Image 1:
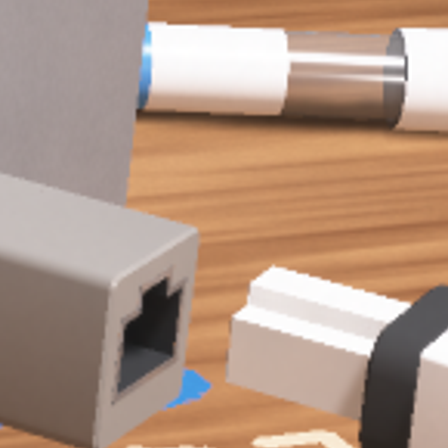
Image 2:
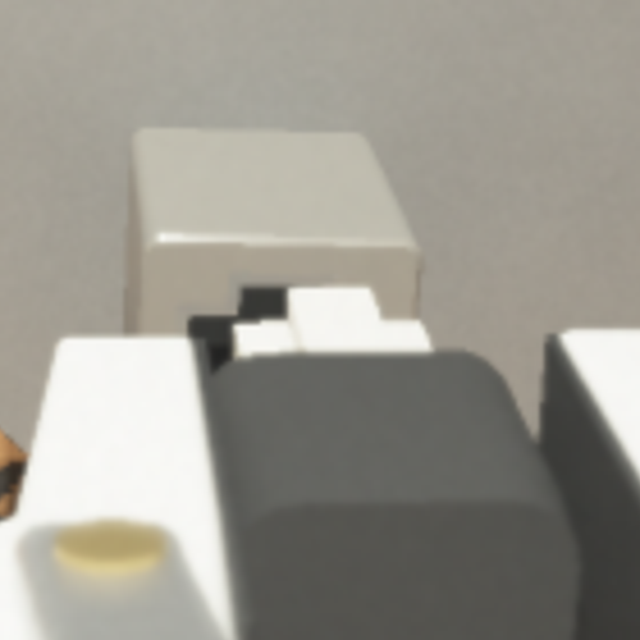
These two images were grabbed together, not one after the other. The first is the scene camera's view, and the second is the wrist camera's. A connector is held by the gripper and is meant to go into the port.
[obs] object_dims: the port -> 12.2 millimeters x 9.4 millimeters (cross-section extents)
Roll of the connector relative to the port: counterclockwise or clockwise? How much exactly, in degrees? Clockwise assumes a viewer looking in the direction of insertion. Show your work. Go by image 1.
Across its leading end, its midline runs from [249, 371] to [258, 285]
Matched to the port, that would run from [248, 371] to [259, 284]
So it's rolled about 2° counterclockwise
Answer: counterclockwise, 2°
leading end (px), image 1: [253, 328]
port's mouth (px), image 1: [149, 340]
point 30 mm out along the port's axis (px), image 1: [440, 424]
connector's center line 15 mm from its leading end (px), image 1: [399, 370]
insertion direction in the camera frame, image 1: [-0.87, -0.27, 0.41]
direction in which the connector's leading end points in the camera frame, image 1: [-0.87, -0.27, 0.41]
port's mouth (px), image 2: [276, 368]
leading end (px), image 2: [325, 371]
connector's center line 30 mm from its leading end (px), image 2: [382, 563]
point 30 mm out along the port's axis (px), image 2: [321, 545]
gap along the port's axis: 9.6 mm
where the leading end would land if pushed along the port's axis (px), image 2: [310, 323]
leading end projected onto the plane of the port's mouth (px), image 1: [162, 302]
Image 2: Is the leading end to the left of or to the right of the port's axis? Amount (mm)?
right, 3.0 mm
